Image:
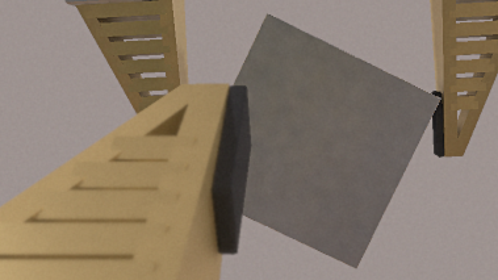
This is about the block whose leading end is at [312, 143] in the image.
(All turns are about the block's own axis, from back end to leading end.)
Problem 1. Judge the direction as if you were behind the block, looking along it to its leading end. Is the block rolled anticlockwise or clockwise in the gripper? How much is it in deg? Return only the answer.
29.2° anticlockwise

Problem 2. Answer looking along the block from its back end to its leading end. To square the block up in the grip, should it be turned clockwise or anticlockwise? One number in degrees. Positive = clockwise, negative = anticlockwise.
29.2

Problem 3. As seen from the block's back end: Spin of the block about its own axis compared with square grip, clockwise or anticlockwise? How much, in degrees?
29.2° anticlockwise

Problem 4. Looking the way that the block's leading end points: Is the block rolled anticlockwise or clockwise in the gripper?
Anticlockwise
